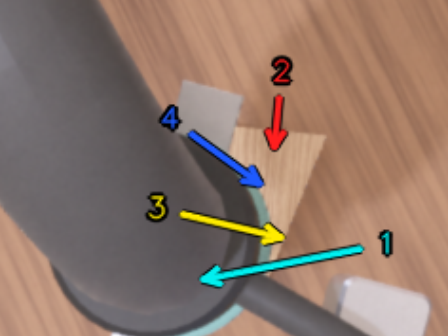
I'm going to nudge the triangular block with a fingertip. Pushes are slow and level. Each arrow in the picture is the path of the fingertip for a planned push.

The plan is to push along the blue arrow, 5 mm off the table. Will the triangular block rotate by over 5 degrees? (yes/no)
yes
